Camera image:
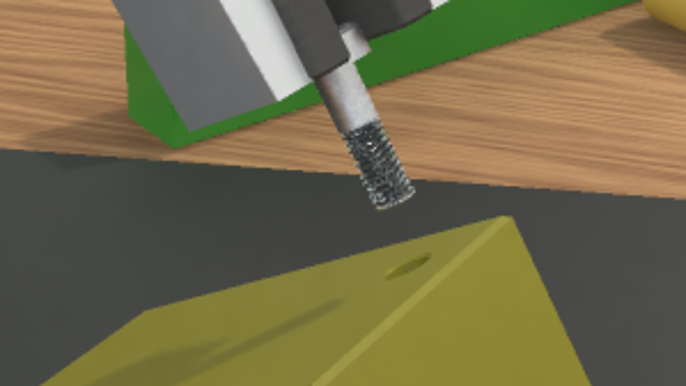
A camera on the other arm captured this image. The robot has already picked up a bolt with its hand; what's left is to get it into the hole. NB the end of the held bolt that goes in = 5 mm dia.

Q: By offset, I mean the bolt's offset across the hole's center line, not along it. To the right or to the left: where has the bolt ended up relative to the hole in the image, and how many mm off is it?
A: To the right, 2.1 mm

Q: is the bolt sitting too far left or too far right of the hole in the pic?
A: too far right

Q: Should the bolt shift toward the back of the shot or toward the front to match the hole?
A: Toward the back
